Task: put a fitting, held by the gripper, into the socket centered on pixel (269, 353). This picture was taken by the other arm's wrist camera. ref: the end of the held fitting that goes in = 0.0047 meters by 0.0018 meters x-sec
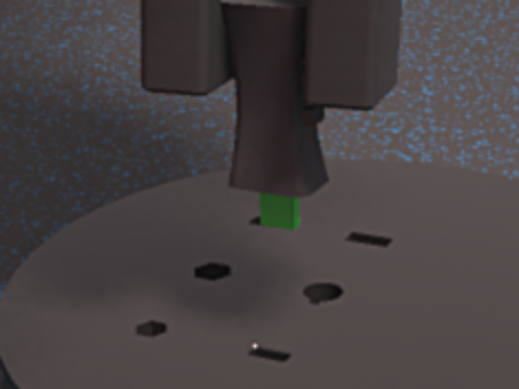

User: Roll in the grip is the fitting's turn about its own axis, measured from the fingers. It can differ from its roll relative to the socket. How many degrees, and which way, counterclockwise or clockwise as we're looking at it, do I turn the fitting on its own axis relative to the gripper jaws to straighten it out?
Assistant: 11.9 degrees counterclockwise
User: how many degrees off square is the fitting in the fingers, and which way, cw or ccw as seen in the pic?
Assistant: 11.9° cw
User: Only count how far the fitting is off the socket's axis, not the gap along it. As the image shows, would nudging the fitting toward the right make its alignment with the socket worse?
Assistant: Yes
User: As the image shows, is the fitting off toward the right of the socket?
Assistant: Yes
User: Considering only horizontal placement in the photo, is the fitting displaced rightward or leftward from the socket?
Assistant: It's displaced rightward.
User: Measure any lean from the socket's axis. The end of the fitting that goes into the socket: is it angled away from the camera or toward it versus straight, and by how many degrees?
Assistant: Toward the camera, 2.1°
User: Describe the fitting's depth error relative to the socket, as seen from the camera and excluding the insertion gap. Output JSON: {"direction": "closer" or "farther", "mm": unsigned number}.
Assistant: {"direction": "farther", "mm": 5.6}
